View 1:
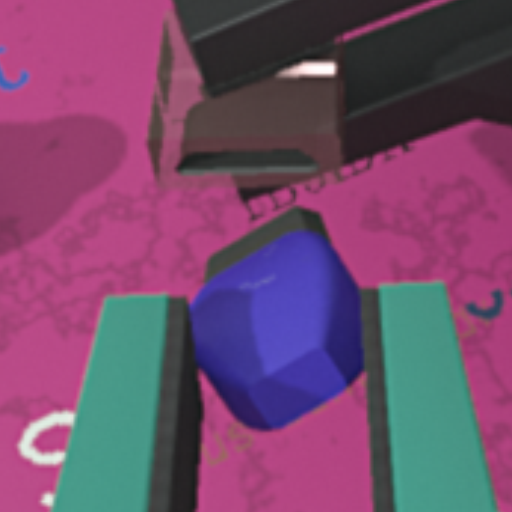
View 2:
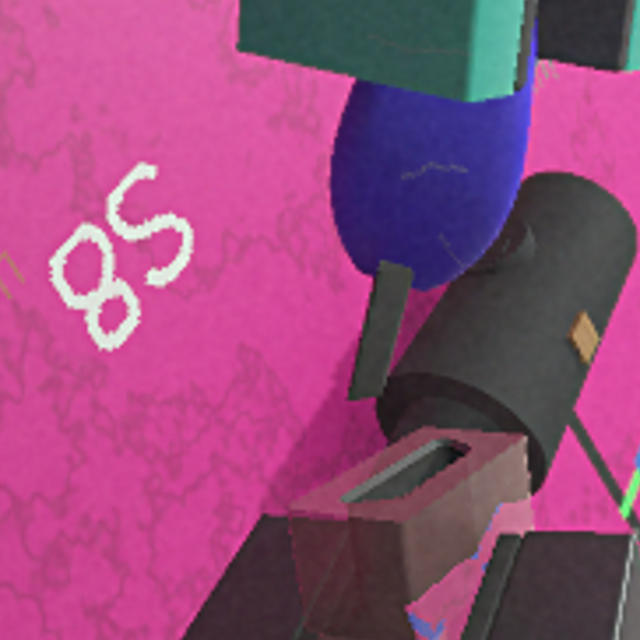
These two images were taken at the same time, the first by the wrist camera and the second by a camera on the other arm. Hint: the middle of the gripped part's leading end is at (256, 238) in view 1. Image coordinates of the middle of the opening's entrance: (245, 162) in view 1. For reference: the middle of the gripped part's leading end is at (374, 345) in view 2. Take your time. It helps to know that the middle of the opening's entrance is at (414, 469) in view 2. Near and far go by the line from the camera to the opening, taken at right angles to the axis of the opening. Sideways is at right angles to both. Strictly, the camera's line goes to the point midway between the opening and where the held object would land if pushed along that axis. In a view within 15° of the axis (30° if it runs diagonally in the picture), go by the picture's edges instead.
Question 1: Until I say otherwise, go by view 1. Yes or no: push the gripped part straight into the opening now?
No. Swing the gripped part's back end 9° left and 28° to the far side, pivoting on its tip. Twist it 23° clockwise, as seen from its back end. Move the gripped part 2.0 mm left and 1.3 mm to the near side. Then push it straight in.
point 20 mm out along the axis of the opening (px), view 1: (235, 301)
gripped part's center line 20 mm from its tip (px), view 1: (280, 326)
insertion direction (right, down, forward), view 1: [0.05, -0.67, 0.74]
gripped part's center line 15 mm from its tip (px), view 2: (419, 179)
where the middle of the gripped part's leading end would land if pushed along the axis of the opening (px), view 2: (386, 473)
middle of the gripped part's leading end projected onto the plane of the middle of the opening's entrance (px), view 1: (261, 169)
